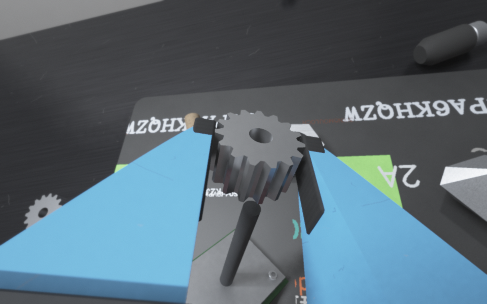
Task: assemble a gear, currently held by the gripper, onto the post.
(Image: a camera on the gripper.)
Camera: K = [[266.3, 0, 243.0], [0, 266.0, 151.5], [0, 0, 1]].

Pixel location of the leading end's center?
(250, 171)
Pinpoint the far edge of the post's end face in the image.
(254, 201)
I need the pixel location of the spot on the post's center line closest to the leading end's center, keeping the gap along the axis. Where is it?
(263, 176)
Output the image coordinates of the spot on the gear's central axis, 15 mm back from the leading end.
(260, 136)
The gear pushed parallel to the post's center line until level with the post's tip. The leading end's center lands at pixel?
(240, 203)
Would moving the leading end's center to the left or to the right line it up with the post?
right
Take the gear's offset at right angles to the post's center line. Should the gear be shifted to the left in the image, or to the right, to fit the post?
It should be shifted to the right.
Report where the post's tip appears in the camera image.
(251, 208)
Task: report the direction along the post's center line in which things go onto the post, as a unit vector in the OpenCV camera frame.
[-0.20, 0.74, 0.64]
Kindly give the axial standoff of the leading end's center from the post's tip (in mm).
17.8 mm
